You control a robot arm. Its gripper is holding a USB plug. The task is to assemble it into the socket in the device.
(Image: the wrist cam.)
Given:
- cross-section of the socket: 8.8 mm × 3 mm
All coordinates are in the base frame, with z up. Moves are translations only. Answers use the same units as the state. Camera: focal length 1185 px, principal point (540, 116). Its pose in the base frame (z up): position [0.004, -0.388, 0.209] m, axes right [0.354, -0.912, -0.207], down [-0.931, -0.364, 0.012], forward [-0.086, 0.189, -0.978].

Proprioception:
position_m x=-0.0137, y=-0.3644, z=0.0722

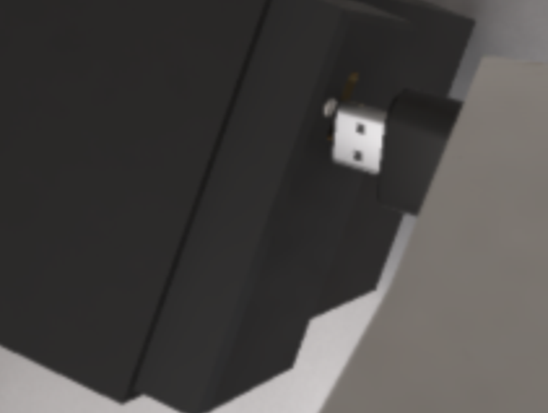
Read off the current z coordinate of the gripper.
0.0722 m
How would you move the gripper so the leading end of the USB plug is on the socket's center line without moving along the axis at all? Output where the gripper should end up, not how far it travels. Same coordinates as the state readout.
x=-0.0108, y=-0.3644, z=0.0721
